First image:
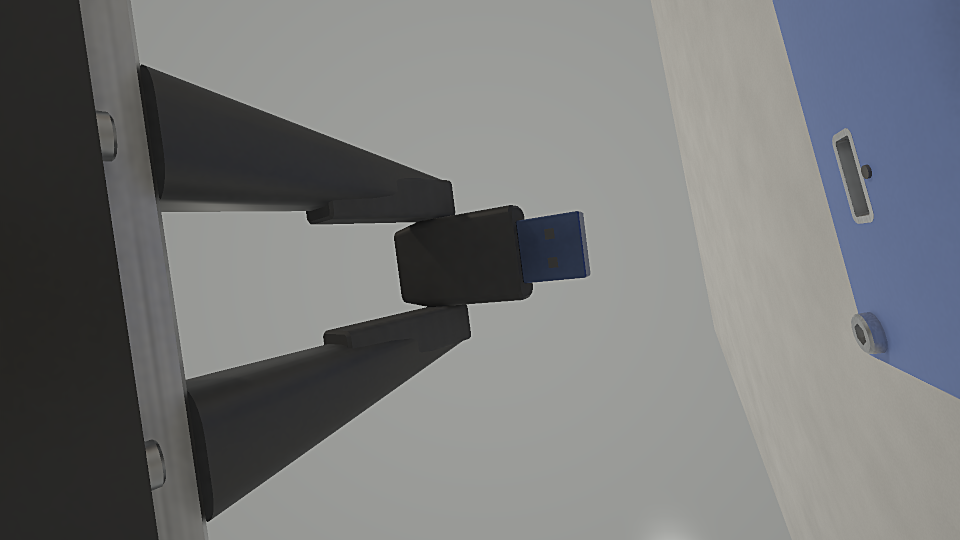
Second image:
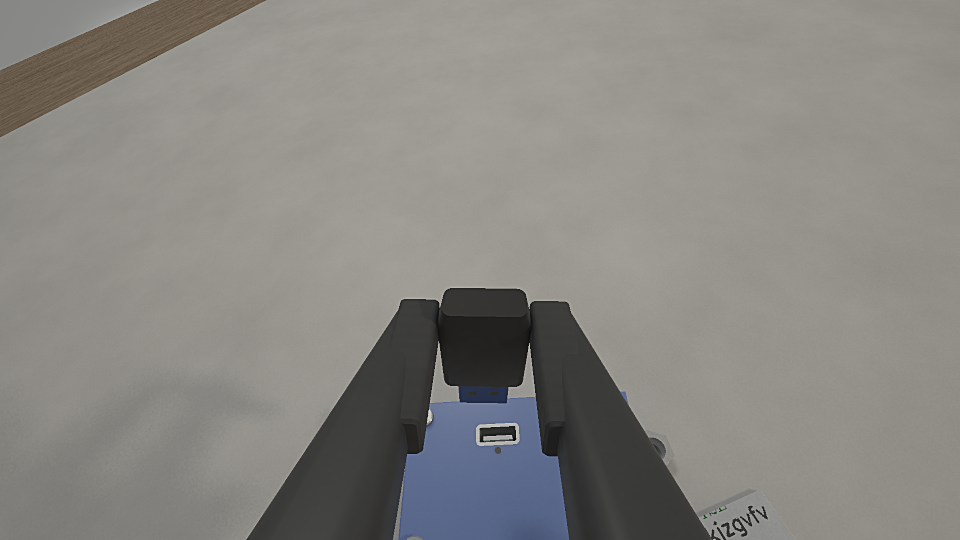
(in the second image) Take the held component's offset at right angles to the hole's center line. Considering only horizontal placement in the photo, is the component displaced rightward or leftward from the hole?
It's displaced leftward.
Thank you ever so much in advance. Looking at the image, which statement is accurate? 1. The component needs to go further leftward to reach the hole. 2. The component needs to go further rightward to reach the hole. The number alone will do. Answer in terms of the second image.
2
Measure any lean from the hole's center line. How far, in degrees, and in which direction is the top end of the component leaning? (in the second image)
7° to the right
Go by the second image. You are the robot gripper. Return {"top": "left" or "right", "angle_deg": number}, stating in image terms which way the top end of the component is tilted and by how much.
{"top": "right", "angle_deg": 7}
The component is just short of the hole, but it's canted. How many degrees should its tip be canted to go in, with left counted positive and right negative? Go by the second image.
-7°
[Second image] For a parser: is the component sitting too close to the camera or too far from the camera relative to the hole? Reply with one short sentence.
It is too close to the camera.
